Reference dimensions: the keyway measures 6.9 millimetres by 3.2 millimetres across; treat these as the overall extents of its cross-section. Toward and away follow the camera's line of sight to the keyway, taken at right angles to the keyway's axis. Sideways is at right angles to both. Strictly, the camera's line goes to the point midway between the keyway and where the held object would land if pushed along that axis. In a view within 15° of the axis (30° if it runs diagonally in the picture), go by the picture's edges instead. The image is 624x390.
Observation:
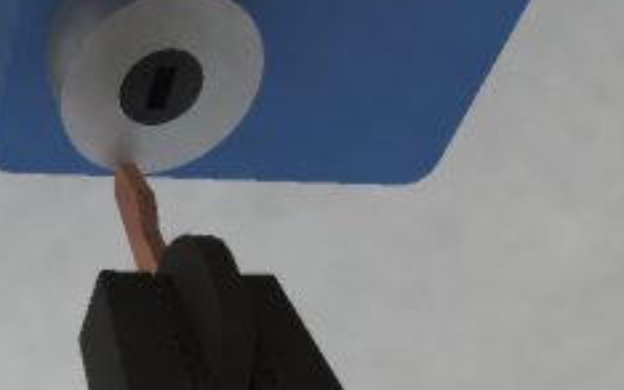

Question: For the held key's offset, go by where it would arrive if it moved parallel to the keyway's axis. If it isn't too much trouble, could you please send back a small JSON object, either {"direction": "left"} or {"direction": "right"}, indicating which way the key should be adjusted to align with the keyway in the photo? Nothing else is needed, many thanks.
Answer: {"direction": "right"}
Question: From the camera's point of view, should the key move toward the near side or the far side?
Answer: Toward the near side.
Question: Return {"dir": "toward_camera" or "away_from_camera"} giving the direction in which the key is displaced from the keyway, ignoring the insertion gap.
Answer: {"dir": "away_from_camera"}
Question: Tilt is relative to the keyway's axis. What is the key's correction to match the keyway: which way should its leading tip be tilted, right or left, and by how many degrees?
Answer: Left, 2 degrees
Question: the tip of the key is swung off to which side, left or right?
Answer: right
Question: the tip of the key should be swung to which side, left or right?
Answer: left
